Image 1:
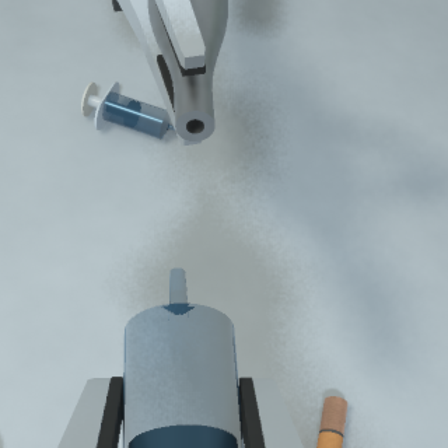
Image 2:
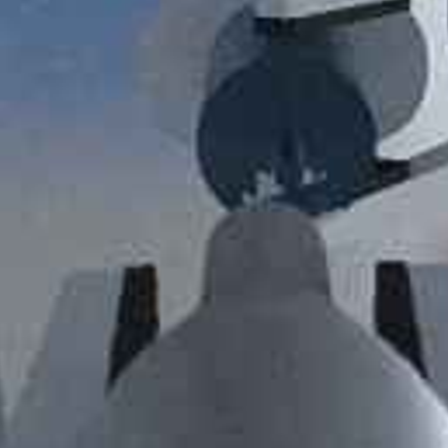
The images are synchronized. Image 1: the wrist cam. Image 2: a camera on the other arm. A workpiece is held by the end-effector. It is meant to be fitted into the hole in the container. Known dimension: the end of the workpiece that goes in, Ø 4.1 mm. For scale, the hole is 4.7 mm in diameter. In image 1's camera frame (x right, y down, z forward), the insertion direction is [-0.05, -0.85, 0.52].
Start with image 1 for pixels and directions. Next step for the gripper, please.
Shift the workpiece 5.5 mm right and 2.9 mm farther from the camera. Then guide it straight in.
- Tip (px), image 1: [177, 272]
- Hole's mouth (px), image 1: [195, 126]
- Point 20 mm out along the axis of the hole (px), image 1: [198, 186]
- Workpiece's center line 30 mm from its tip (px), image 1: [181, 404]
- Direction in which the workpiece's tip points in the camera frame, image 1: [-0.05, -0.85, 0.52]
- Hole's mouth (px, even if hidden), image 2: [266, 258]
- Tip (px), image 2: [289, 176]
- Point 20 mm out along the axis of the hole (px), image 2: [265, 192]
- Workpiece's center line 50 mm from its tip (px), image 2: [282, 84]
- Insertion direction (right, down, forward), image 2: [0.06, 0.23, -0.97]
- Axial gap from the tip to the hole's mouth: 46.5 mm
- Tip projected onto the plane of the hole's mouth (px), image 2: [298, 323]
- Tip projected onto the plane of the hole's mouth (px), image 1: [172, 118]
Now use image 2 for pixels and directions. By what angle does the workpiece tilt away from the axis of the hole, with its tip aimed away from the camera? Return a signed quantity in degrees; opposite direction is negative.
0.0
